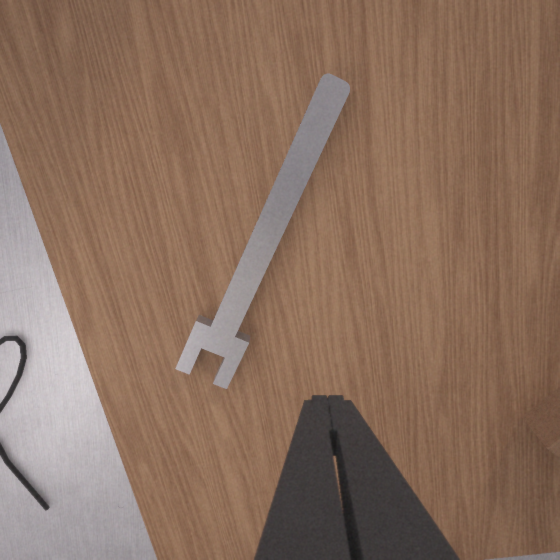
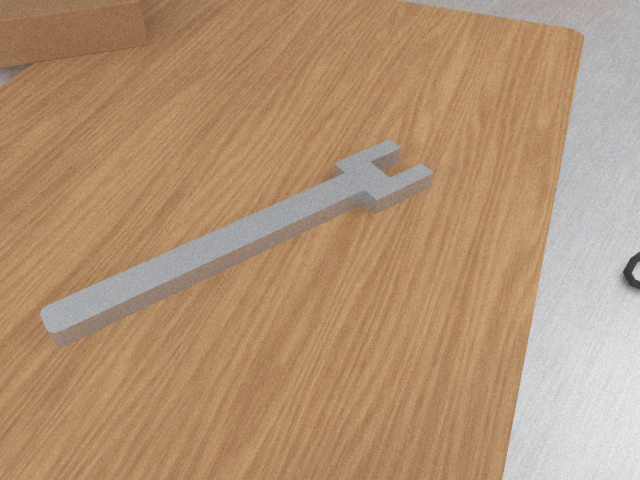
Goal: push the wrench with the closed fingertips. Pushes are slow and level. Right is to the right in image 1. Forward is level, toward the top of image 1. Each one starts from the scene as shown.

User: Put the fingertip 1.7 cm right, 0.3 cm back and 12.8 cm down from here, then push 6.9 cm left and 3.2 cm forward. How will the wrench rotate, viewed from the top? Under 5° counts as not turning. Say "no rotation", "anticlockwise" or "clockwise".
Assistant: anticlockwise

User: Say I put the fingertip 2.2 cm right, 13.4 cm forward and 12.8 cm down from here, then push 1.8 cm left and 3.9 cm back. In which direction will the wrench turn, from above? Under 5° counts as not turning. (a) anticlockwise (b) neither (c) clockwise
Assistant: b

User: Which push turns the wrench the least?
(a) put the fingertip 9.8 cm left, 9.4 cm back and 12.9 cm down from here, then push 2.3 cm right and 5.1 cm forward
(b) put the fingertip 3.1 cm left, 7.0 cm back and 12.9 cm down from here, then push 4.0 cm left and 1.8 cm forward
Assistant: (a)
